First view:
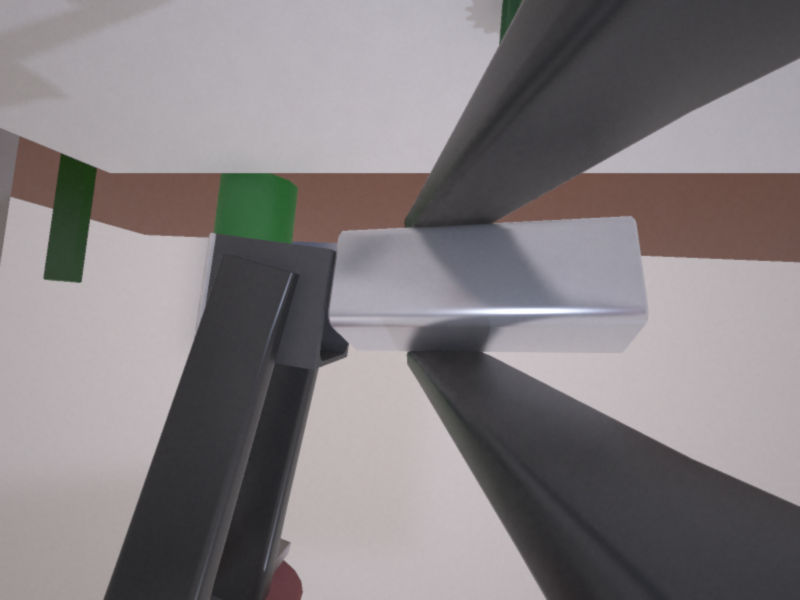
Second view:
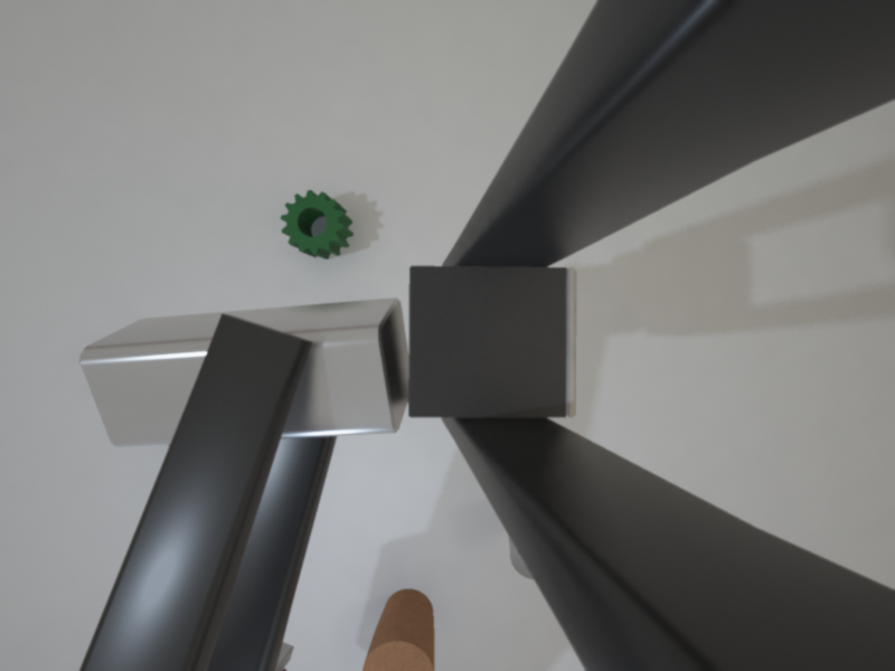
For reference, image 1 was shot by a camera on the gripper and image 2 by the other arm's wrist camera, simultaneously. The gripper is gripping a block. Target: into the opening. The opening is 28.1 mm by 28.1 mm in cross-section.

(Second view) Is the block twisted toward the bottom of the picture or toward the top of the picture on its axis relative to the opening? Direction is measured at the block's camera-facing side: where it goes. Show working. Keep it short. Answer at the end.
Across its tip, its midline runs from [391, 311] to [405, 408]
Matched to the opening, that would run from [395, 309] to [402, 414]
So it's rolled about 21° toward the bottom of the picture
=> down
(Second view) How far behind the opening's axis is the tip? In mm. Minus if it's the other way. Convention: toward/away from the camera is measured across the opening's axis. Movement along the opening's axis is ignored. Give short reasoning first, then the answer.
The second view: tip at [398, 361], opening at [410, 341]
The first view: tip at [349, 293], opening at [341, 309]
Let g be the gap along the axis, d the offset away from the second view's camera, and s the offset downward in the second view
s ≈ 4.9 mm
In the second view it looks 2.9 mm out along the axis: 1.0 g - 0.03 d = 2.9
In the first view it looks -4.9 mm across the axis (down is positive): -1.0 d + 0.06 s = -4.9
Solving: g = 3.1 mm, d = 5.2 mm
=> +5.2
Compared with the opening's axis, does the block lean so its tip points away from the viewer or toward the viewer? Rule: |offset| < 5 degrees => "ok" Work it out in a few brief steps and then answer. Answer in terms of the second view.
Tip at [398, 361]
50 mm back along its center line: [208, 374]
If it were straight, that would be at [191, 361]
The difference has a component of 14.1 px away from the viewer
At about 1.76 px/mm, that's 14.1 / 1.76 = 8.0 mm
Its rear end leans asin(8.0 / 50) = 9° that way, so its tip points toward the viewer
=> toward
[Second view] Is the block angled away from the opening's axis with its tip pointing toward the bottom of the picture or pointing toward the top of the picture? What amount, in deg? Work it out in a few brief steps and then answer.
Tip at [398, 361]
50 mm back along its center line: [208, 374]
If it were straight, that would be at [191, 361]
The difference has a component of 14.5 px toward the bottom of the picture
At about 4.01 px/mm, that's 14.5 / 4.01 = 3.6 mm
Its rear end leans asin(3.6 / 50) = 4° that way, so its tip points toward the top of the picture
=> up, 4 degrees
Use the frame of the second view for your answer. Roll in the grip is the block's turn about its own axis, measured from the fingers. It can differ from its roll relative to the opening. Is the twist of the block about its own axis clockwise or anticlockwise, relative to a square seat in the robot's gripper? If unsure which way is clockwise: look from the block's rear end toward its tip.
clockwise
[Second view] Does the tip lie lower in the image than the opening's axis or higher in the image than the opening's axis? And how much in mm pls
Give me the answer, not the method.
lower, 4.9 mm
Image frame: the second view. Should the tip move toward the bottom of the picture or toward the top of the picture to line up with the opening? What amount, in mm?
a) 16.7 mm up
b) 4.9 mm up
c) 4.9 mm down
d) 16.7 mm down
b
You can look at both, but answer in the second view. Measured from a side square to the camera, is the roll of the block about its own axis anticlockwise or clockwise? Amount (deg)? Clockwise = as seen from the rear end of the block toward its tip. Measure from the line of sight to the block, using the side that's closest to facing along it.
clockwise, 23 degrees
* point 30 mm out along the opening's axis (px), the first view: [443, 325]
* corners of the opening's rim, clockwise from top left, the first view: [334, 256], [359, 266], [346, 353], [318, 362]
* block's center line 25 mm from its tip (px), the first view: [438, 291]
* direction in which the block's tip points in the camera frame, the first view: [-0.97, 0.01, 0.22]
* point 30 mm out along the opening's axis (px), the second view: [282, 340]
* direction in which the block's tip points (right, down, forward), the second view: [0.99, -0.07, -0.11]
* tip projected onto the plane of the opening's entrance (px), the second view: [411, 361]
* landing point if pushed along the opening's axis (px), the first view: [338, 291]
